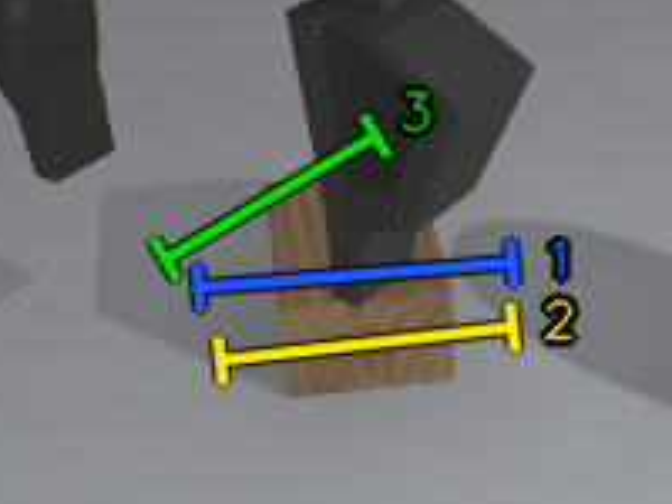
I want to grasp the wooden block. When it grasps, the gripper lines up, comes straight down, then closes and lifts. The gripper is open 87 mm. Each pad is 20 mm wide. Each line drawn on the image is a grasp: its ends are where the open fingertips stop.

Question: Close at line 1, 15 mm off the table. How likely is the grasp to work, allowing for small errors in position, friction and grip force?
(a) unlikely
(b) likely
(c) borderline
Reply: b
